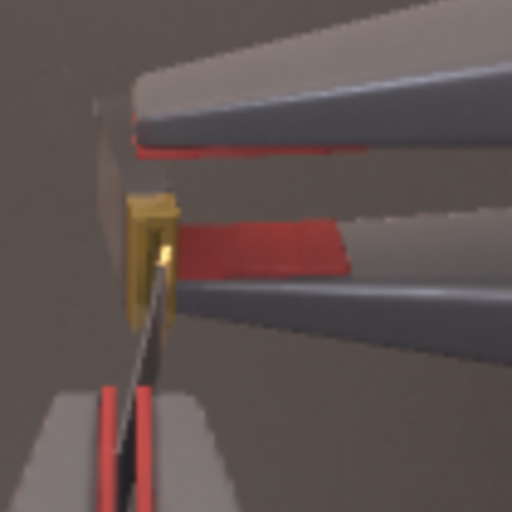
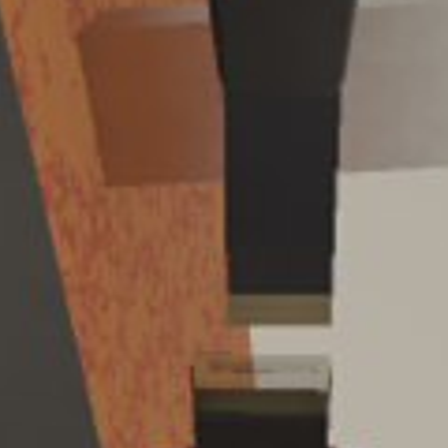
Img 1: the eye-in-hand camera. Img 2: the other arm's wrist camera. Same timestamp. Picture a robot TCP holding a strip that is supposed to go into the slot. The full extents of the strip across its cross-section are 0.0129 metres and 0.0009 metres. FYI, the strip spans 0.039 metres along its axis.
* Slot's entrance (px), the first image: [155, 275]
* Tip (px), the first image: [165, 290]
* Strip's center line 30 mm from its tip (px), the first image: [130, 444]
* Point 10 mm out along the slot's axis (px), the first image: [169, 319]
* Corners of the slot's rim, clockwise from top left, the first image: [150, 230], [162, 229], [159, 317], [148, 318]
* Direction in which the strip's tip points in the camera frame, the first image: [0.17, -0.66, 0.73]
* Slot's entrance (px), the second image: [261, 366]
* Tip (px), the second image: [278, 325]
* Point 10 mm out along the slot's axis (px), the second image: [261, 302]
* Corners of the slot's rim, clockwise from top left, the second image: [208, 362], [314, 363], [314, 371], [207, 370]
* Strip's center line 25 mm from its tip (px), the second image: [282, 107]
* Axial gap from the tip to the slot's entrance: 6.7 mm
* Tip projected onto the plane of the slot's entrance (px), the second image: [278, 367]
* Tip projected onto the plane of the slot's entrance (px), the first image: [156, 260]
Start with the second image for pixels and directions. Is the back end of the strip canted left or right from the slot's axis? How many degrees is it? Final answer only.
0°
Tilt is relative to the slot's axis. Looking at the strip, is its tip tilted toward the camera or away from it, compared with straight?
toward
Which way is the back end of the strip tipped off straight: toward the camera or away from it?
The back end is tipped away from the camera.
